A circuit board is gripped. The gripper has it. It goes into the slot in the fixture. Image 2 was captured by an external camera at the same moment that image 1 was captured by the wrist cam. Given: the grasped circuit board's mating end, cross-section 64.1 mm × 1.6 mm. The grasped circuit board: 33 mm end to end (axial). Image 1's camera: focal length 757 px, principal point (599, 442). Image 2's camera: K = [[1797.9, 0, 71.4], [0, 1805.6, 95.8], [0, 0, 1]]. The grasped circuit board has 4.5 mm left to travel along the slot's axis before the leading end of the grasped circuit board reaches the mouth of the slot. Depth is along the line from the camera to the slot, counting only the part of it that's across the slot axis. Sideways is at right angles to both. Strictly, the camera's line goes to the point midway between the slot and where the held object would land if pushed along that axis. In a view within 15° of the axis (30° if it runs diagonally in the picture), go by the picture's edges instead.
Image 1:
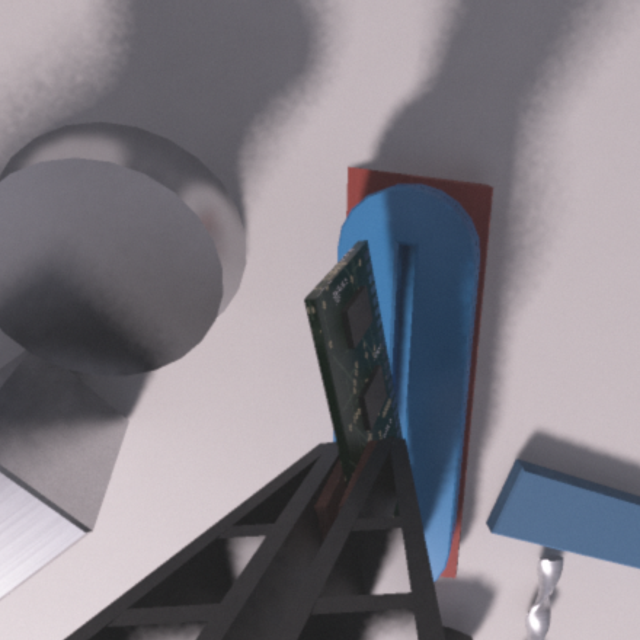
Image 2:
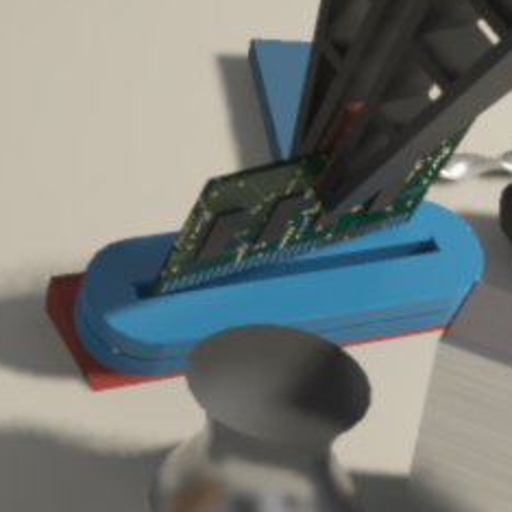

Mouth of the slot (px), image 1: (397, 413)
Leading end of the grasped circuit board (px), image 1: (393, 408)
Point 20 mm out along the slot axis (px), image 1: (376, 452)
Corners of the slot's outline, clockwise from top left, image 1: (397, 244), (415, 246), (396, 556), (381, 554)
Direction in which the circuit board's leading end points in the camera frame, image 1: [-0.05, -0.48, 0.88]
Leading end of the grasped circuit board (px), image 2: (284, 254)
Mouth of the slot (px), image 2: (290, 266)
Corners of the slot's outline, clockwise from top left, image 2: (134, 284), (430, 237), (437, 249), (140, 297)
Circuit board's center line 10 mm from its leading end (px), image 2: (303, 223)
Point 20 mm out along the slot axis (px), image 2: (319, 204)
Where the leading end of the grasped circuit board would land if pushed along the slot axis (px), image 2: (278, 268)
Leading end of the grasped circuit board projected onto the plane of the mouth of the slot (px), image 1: (397, 400)
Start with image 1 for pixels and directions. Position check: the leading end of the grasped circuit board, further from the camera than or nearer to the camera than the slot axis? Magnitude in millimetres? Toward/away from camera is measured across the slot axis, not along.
Nearer, 3 mm
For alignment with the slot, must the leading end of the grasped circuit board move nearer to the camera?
No
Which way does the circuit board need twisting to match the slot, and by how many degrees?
Clockwise, 11°
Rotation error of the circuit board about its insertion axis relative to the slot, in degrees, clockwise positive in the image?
-11
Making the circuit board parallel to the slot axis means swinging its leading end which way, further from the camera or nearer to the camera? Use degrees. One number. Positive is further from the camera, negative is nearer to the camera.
6
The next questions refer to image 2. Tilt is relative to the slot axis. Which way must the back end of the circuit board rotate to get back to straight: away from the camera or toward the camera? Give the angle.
Toward the camera, 4°
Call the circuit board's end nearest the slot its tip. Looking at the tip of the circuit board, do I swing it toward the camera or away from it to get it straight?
Away
